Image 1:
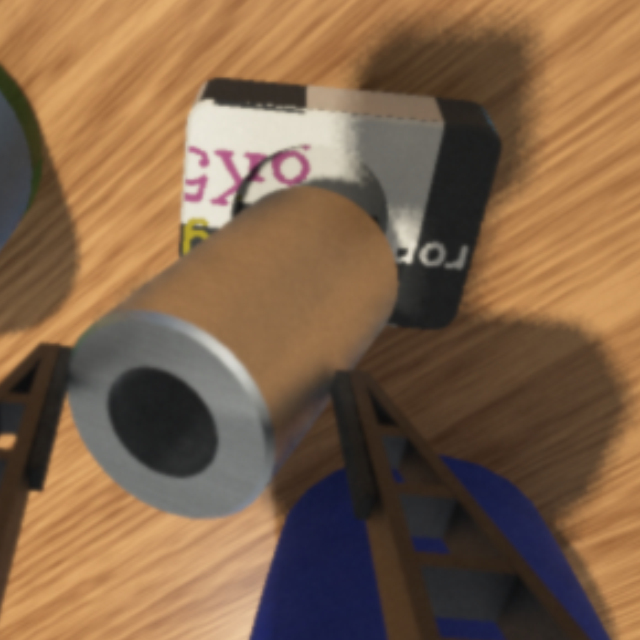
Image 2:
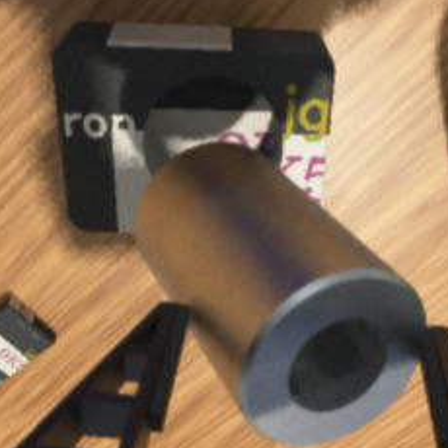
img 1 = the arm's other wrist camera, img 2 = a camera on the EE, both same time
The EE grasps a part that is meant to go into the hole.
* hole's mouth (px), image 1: (308, 221)
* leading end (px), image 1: (308, 274)
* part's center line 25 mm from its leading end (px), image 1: (255, 328)
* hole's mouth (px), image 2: (213, 147)
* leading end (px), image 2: (212, 218)
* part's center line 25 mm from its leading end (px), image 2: (258, 271)
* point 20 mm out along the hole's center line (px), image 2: (213, 178)
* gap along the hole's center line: 34.3 mm
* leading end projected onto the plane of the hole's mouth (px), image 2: (213, 160)
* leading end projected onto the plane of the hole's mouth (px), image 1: (310, 207)
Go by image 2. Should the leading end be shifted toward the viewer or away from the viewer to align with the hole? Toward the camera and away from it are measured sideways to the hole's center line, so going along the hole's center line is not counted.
toward
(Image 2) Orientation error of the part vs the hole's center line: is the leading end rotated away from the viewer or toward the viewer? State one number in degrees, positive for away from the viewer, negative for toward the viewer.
-0.2
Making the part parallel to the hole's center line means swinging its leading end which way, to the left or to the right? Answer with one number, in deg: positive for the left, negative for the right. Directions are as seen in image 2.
-21.1
